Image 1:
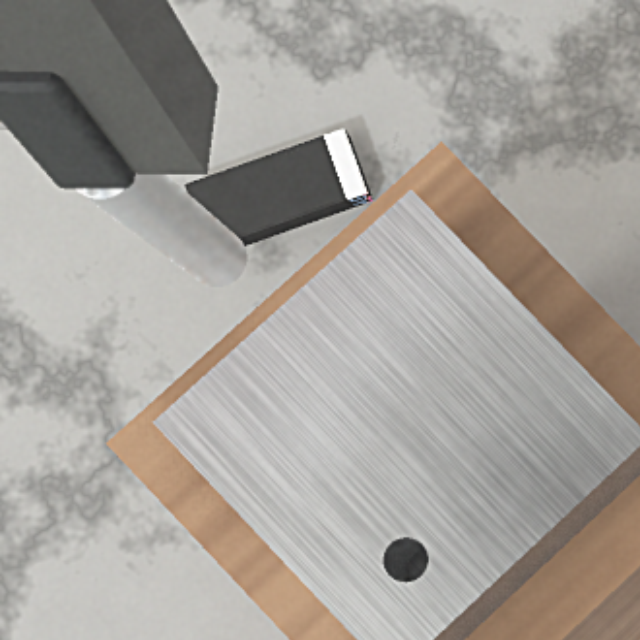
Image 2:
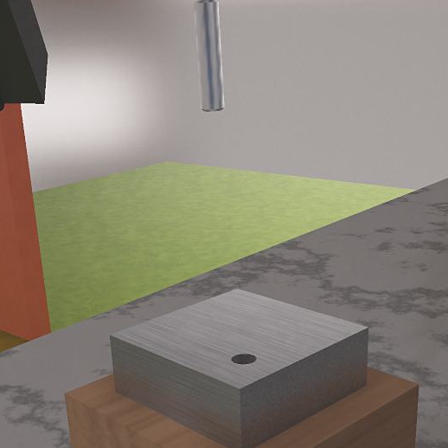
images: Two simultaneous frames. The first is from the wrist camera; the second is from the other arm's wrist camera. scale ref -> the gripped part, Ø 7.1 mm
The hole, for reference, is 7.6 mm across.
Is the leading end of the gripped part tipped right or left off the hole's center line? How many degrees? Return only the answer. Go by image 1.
1.3 degrees right
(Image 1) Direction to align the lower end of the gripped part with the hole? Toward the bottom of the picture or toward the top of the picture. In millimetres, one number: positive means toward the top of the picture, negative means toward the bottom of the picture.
-29
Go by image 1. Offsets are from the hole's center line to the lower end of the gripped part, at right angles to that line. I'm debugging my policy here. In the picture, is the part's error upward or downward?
Upward
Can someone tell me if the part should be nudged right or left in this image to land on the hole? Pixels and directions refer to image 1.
It should be nudged right.
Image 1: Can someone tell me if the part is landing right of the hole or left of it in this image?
It's landing left of it.
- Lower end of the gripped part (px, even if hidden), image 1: (220,260)
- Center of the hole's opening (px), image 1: (405,559)
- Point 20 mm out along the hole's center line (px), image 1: (374,546)
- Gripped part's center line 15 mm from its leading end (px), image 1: (165,216)
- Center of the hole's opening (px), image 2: (243,358)
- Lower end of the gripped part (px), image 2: (212,110)
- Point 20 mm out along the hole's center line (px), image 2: (241,295)
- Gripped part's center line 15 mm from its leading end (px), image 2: (209,57)
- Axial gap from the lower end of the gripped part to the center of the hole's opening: 69 mm
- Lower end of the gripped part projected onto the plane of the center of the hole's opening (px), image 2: (222,323)
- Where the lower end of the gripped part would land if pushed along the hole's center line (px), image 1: (371,390)
